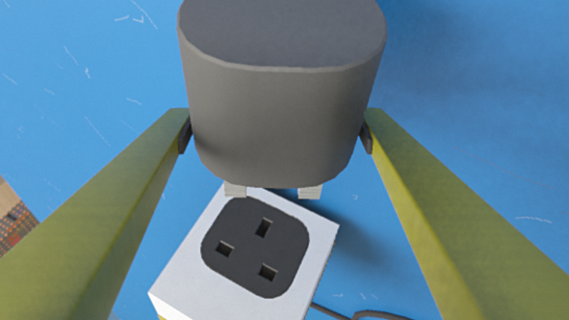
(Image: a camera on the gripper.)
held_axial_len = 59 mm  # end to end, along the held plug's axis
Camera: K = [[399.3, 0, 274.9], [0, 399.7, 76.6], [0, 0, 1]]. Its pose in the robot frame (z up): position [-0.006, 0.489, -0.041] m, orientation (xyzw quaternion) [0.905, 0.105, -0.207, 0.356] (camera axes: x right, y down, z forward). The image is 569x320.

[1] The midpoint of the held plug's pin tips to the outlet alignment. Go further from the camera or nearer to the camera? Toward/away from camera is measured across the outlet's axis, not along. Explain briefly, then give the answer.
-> Tip at [272, 166], outlet at [255, 241]
Gap along the axis ≈ 70.8 mm
Pushed straight in, it lands at [266, 257]
Its miss has a component of 15.2 px nearer to the camera
Scale that way ≈ 2.23 px/mm
Offset = 15.2 / 2.23 = 6.8 mm
Answer: Further
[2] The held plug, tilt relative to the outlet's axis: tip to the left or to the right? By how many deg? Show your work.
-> Tip at [272, 166]
50 mm back along its center line: [280, 45]
If it were straight, that would be at [280, 45]
The difference has a component of 0.0 px to the left
At about 4.24 px/mm, that's 0.0 / 4.24 = 0.0 mm
Its tail end leans asin(0.0 / 50) = 0° that way
Answer: 0°
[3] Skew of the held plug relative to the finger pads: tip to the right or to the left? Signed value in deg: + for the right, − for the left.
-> -2
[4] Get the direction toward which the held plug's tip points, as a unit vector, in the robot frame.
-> [0.00, -1.00, 0.00]
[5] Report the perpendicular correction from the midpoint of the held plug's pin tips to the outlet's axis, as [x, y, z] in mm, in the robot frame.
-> [-7.5, 0.0, -4.0]
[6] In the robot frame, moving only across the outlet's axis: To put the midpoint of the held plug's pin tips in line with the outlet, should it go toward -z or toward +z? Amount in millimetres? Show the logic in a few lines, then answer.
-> Move to the right ≈ -5.0 mm, along [0.90, 0.00, -0.43]
Move further from the camera ≈ 6.8 mm, along [-0.43, 0.00, -0.90]
z: -5.0 × -0.43 + 6.8 × -0.9 = -4.0 mm
Answer: -z, 4.0 mm
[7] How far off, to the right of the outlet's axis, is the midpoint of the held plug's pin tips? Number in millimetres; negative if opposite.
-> 5.0
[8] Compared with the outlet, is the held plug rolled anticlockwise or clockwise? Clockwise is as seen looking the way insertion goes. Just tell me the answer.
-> Anticlockwise
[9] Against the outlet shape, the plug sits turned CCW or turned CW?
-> CCW
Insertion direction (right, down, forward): [-0.04, 0.72, 0.69]
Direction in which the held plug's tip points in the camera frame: [-0.04, 0.72, 0.69]
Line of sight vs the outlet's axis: 24°
